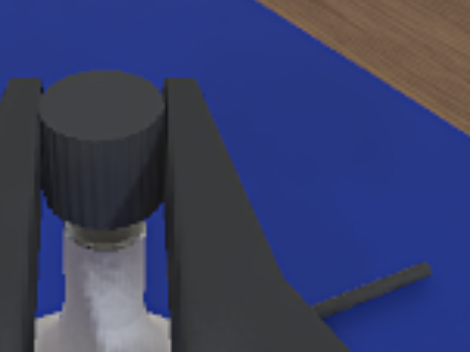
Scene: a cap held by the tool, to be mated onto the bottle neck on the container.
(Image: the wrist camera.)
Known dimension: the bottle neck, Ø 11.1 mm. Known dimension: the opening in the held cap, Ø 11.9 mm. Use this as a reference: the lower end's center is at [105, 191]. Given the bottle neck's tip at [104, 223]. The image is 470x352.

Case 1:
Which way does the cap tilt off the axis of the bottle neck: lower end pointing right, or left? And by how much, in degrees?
Right, 3°
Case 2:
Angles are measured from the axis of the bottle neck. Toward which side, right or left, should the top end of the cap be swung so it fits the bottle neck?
right
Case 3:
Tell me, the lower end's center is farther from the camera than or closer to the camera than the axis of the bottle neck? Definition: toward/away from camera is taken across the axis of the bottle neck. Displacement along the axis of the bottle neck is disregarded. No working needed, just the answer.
Closer
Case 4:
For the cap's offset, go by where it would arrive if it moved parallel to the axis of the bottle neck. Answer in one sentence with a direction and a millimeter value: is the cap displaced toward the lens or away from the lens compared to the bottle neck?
It is displaced 2.3 mm toward the lens.
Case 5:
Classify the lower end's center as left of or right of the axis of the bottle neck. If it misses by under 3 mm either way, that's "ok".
ok
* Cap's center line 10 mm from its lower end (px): [101, 128]
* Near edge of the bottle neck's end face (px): [104, 249]
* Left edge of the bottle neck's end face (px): [64, 222]
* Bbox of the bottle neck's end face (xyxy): [64, 198, 145, 249]
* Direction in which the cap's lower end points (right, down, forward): [0.04, 0.86, 0.51]
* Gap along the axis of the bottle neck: 7.1 mm
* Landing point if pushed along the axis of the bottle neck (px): [104, 234]
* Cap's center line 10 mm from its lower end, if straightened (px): [105, 127]
